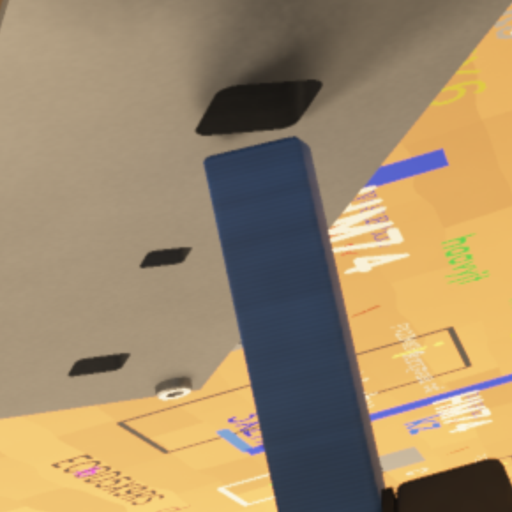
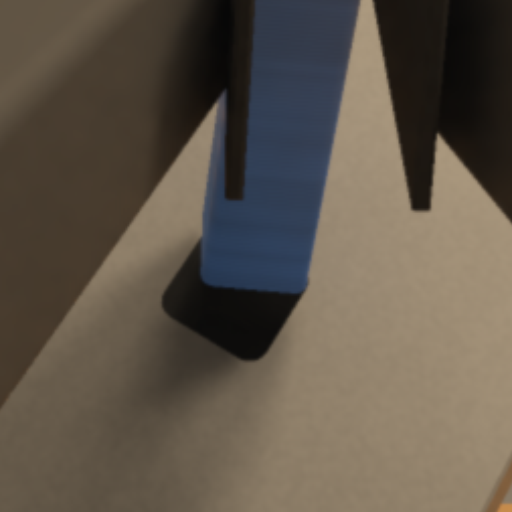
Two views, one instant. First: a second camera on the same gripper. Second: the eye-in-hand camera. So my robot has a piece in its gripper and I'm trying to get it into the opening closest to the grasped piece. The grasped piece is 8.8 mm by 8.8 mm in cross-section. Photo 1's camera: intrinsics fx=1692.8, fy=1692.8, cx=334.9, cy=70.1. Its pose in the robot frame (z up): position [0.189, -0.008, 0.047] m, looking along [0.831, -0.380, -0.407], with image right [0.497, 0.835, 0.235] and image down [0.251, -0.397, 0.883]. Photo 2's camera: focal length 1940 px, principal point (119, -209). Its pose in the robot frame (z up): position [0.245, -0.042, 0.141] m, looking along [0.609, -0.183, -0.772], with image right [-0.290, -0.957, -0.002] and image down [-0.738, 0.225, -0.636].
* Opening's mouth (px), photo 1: (258, 108)
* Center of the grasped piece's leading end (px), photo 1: (256, 150)
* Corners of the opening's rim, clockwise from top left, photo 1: (219, 86), (328, 78), (294, 128), (190, 137)
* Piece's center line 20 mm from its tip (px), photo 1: (304, 372)
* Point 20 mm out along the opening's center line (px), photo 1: (309, 320)
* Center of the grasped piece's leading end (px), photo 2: (253, 250)
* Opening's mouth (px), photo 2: (235, 290)
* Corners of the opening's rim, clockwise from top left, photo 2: (214, 216), (316, 274), (256, 369), (153, 307)
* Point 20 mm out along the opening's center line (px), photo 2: (246, 176)
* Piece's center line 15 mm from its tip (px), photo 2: (273, 125)
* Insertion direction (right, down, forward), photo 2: [0.00, 0.64, 0.77]
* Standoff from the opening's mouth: 2.9 mm
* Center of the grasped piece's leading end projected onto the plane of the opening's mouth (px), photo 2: (251, 266)
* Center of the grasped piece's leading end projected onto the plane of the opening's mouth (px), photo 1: (249, 121)
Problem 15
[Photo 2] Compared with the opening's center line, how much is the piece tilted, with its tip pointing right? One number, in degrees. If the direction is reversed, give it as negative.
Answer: -2
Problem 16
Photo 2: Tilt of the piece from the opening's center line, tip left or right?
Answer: Left
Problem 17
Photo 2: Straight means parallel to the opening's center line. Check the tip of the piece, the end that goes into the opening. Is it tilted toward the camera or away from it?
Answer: Toward the camera
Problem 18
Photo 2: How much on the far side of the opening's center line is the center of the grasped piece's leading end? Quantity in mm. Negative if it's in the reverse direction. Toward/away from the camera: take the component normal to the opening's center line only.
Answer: 2.4
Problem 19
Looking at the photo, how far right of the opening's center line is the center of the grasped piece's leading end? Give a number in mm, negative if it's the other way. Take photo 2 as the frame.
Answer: 1.2
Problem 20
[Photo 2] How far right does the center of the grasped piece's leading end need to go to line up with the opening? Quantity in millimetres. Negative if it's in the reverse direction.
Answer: -1.2
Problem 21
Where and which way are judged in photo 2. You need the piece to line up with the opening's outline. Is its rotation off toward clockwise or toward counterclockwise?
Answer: It's off toward counterclockwise.
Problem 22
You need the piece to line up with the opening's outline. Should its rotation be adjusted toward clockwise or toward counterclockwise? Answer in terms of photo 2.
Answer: It should be adjusted toward clockwise.
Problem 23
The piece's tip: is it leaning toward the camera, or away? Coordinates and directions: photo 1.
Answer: toward
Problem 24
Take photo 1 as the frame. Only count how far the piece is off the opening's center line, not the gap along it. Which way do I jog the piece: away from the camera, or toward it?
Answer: toward
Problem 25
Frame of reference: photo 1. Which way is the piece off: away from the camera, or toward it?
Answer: away
